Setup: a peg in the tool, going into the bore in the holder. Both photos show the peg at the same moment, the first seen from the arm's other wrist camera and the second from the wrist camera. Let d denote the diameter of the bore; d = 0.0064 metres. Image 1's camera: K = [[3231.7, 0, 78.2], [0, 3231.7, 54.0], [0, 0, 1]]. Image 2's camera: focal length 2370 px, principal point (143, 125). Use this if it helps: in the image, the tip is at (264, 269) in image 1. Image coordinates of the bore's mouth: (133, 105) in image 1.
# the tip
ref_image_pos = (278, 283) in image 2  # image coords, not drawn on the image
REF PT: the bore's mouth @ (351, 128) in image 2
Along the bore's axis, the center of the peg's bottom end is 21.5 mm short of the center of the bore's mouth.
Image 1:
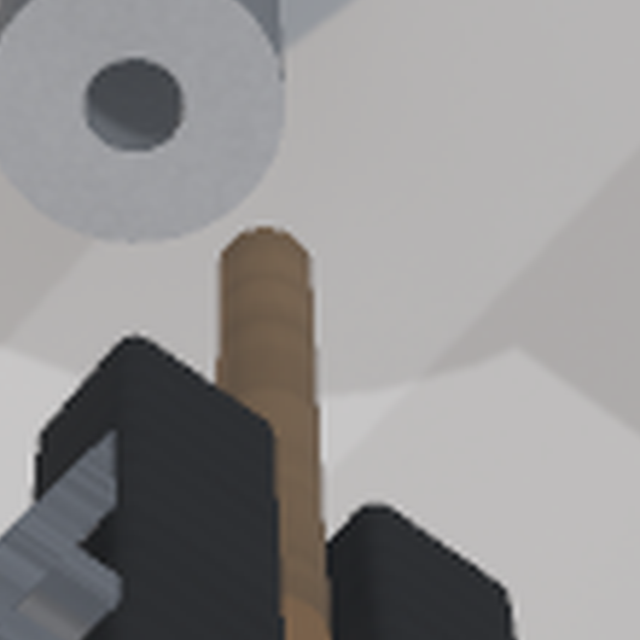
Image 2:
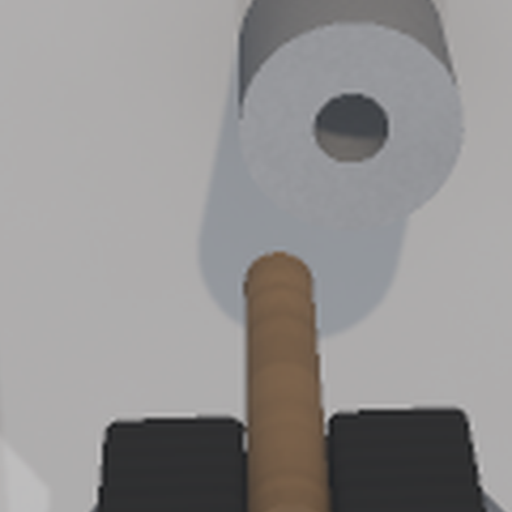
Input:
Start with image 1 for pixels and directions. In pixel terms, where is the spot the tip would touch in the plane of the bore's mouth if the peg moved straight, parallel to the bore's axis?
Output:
(257, 121)
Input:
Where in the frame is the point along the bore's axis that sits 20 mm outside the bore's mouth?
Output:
(127, 241)
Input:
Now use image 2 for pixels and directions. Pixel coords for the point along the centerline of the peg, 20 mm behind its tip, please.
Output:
(284, 404)
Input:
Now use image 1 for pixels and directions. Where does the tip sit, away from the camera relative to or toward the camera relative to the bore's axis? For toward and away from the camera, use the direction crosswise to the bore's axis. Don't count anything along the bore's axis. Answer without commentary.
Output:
Away
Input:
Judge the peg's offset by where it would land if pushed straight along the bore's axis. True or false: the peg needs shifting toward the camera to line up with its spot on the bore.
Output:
True
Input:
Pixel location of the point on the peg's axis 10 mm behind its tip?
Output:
(266, 352)
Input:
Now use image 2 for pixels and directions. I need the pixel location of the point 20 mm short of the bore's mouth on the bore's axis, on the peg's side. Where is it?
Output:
(364, 225)
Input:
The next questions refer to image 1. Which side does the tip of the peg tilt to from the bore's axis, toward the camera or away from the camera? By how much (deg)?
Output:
1° toward
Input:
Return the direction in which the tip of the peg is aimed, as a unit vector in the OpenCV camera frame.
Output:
[0.04, -0.39, 0.92]
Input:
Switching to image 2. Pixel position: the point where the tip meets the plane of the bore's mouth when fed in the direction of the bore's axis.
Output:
(273, 174)
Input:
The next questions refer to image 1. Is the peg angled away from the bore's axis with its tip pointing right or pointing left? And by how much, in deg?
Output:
1° right
